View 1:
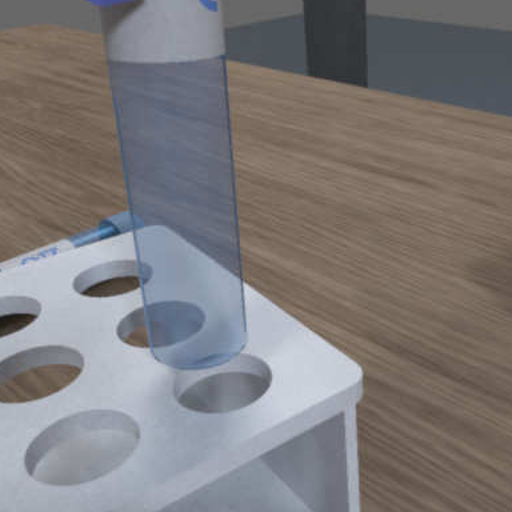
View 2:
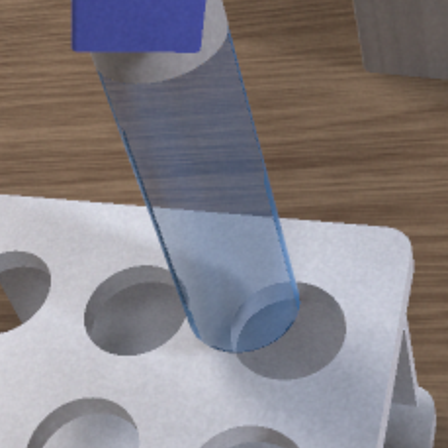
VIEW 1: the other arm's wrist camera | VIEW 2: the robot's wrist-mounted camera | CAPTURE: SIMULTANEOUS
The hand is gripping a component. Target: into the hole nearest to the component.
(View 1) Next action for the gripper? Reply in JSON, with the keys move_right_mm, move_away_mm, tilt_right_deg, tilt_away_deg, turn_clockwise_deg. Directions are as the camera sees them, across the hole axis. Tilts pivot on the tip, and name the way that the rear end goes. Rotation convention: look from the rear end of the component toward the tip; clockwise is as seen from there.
{"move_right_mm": 3.4, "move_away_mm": -5.5, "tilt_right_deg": -3, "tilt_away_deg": -3, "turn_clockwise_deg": 0}
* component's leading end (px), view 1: x=199, y=346
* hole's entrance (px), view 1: x=222, y=381
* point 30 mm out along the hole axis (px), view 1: x=202, y=250
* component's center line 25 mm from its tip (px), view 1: x=186, y=233
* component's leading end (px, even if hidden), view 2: x=244, y=309
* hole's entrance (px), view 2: x=287, y=328
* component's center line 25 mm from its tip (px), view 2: x=211, y=206
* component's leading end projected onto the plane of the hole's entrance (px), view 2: x=250, y=328
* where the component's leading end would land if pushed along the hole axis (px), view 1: x=203, y=368
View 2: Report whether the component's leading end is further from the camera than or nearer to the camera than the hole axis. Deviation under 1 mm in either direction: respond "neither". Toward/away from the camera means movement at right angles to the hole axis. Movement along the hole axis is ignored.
further
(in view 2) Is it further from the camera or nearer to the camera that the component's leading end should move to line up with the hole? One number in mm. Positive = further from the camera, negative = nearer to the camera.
-2.1
